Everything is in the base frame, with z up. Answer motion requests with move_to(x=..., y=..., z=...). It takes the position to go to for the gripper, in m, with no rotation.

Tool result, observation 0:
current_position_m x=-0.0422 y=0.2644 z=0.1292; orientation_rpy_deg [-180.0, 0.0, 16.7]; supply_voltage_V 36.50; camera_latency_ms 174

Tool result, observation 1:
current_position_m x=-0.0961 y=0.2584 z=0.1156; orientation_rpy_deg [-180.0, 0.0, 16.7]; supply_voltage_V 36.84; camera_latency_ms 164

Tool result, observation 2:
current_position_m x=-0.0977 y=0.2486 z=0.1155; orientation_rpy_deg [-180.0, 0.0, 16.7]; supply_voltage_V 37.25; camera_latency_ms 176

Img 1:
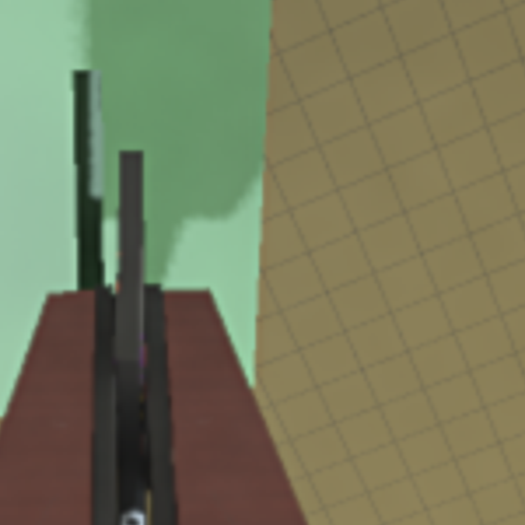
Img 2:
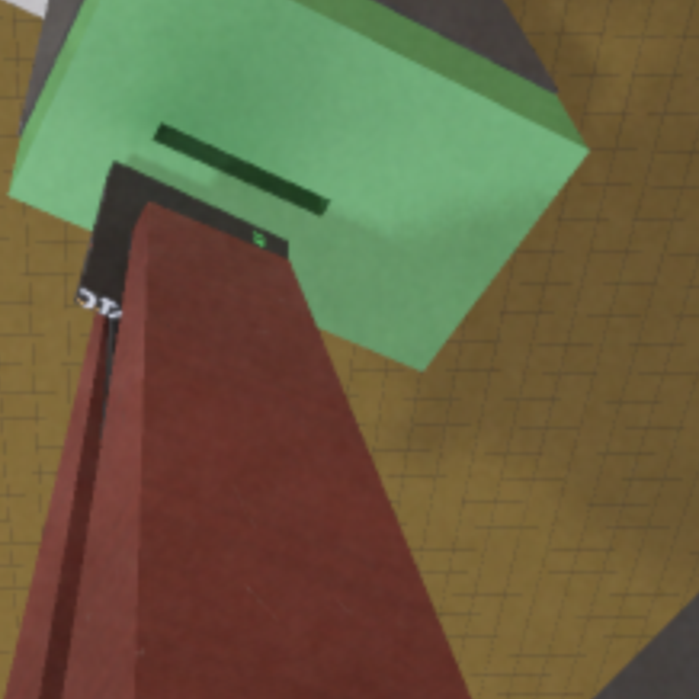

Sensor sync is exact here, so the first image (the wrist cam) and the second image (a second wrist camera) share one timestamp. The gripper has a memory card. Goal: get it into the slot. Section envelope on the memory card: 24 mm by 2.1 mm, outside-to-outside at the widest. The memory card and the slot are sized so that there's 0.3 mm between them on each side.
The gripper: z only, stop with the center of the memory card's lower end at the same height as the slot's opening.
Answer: move_to(x=-0.0977, y=0.2486, z=0.1094)
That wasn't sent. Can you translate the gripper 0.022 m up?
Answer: move_to(x=-0.0977, y=0.2486, z=0.1375)
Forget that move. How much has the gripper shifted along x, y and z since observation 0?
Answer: x=-0.0555 y=-0.0158 z=-0.0137
